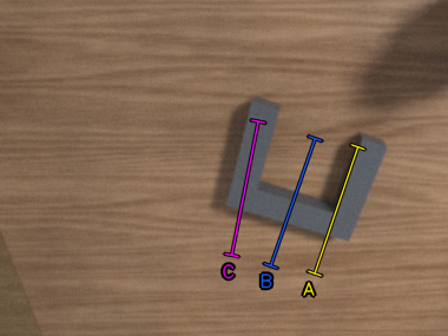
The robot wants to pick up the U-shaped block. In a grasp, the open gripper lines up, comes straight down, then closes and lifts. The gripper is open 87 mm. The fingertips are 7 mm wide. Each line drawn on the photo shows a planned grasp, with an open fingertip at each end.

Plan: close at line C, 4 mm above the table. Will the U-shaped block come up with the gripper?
No.
